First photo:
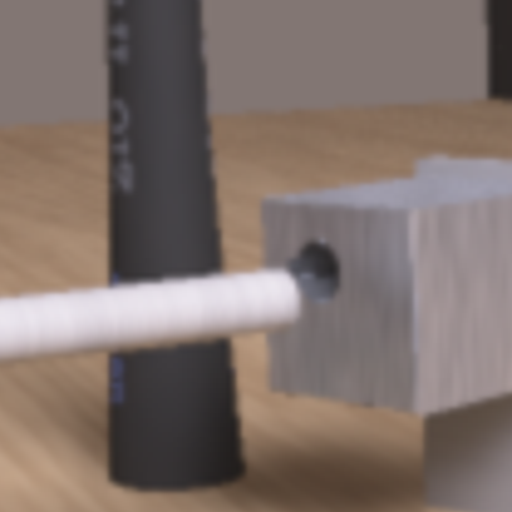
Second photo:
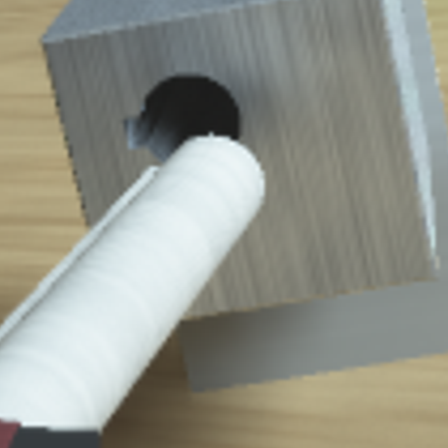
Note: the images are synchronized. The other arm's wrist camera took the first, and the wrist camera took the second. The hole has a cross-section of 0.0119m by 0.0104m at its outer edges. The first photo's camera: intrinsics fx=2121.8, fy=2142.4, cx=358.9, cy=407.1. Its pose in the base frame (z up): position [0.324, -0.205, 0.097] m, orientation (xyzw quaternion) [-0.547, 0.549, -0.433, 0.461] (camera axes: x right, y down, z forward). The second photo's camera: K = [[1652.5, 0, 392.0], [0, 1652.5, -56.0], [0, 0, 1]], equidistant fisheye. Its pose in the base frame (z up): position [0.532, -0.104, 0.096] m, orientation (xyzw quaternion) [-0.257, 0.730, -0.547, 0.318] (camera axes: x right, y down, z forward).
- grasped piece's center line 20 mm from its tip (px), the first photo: [172, 312]
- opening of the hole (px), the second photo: [190, 123]
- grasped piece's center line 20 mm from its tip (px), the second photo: [147, 266]
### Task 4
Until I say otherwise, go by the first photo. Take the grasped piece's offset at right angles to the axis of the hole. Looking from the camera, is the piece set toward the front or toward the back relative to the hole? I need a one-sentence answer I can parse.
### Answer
It is set toward the front.
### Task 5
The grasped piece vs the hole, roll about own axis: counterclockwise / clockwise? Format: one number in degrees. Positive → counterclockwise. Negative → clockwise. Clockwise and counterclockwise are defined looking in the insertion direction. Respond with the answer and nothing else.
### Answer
-10
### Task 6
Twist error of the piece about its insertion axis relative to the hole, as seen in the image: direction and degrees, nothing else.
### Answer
clockwise 10°
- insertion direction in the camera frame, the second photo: [0.00, -0.20, 0.98]
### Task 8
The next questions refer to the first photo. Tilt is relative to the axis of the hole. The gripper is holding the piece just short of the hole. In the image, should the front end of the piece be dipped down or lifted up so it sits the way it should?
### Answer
up
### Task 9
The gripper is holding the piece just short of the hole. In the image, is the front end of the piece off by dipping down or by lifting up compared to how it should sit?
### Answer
down
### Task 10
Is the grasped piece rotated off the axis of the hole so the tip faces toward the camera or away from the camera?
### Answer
toward
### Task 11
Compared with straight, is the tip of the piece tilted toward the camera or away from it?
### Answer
The tip is tilted 10° toward the camera.
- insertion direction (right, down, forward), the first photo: [0.69, -0.17, 0.70]
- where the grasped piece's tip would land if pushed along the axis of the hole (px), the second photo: [226, 144]
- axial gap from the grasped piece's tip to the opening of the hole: 11.5 mm
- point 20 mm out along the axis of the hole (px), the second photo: [164, 192]
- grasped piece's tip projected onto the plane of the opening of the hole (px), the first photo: [332, 290]
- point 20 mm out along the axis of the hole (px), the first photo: [227, 287]
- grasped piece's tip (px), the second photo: [215, 183]
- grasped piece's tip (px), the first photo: [281, 300]
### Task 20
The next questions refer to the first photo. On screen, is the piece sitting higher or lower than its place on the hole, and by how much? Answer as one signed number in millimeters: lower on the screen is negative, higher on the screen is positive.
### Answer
-3.4 mm
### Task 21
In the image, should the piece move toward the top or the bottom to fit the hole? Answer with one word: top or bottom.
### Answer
top
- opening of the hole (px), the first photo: [317, 272]
